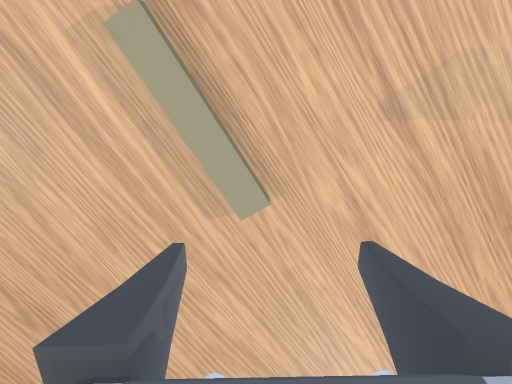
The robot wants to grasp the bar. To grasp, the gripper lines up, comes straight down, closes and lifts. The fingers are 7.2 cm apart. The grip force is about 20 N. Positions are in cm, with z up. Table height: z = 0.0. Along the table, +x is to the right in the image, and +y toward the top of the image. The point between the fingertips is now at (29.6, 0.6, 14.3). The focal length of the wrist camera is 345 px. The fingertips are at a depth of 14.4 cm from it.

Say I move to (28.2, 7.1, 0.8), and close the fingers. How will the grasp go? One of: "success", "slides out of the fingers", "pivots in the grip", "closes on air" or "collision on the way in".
collision on the way in
